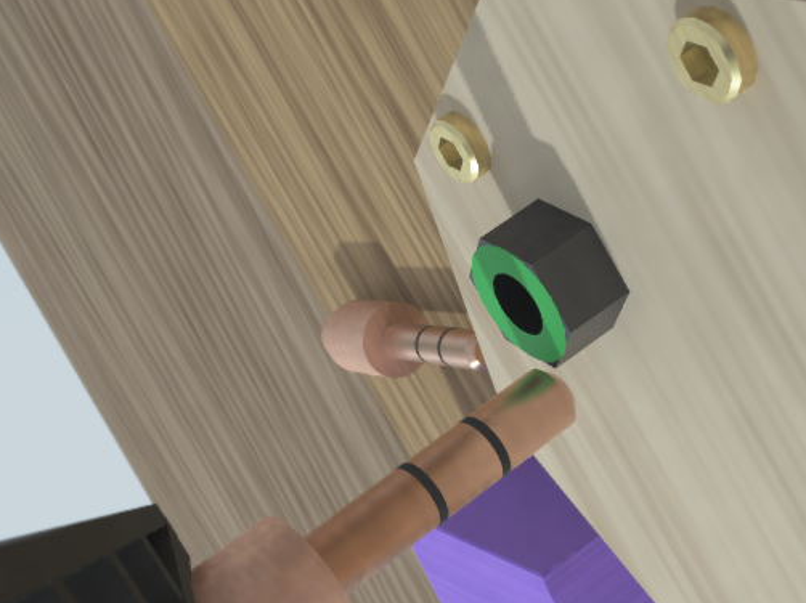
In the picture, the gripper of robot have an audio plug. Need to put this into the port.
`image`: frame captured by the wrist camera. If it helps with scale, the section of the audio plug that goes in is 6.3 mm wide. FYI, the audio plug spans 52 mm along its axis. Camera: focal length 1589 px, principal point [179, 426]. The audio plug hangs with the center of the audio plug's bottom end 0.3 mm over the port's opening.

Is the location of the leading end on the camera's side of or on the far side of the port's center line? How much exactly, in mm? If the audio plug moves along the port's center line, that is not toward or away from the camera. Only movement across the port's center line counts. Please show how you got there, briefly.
Leading end at [557, 392], port at [517, 304]
Gap along the axis ≈ 0.3 mm
Pushed straight in, it lands at [560, 390]
Its miss has a component of 17.7 px away from the camera
Scale that way ≈ 4.72 px/mm
Offset = 17.7 / 4.72 = 3.8 mm
So: 3.8 mm to the far side

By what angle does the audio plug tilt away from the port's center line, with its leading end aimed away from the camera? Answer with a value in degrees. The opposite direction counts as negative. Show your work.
If it were straight, the audio plug would be seen about 65° from end-on
It's seen about 63° from end-on
Its tail end leans 65 - 63 = 2° towards the camera, so its leading end points away from the camera
So: 2

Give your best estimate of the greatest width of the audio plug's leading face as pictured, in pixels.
48

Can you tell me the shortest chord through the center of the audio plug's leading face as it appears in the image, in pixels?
22

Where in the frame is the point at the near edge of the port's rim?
[530, 293]

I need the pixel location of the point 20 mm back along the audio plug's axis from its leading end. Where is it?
[395, 513]

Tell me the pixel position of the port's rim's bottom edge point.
[539, 333]

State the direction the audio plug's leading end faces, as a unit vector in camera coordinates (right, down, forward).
[0.79, -0.55, 0.27]

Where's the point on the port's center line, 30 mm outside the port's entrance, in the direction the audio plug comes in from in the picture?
[255, 487]

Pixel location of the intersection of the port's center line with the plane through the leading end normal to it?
[515, 305]
